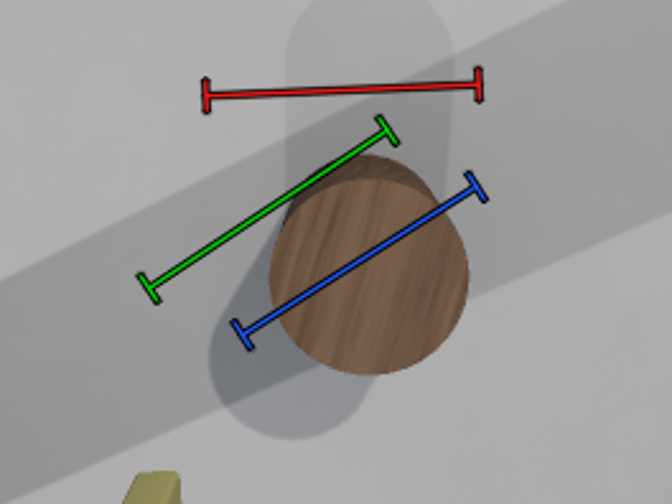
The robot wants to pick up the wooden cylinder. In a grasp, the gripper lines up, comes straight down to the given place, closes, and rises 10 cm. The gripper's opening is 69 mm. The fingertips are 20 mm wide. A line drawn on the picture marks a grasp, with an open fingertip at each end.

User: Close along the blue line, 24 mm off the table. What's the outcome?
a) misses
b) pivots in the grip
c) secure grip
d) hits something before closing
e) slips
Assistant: c
